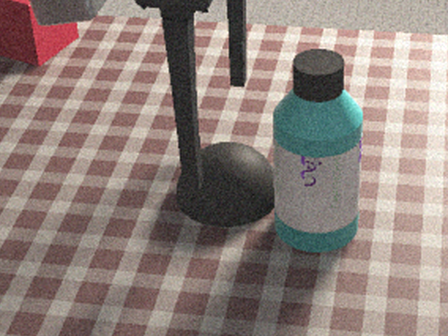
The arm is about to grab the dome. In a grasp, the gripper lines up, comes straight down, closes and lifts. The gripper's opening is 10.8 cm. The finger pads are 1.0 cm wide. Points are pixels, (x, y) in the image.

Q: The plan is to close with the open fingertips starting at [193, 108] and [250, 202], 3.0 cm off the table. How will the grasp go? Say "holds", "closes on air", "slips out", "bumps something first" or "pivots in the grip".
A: slips out
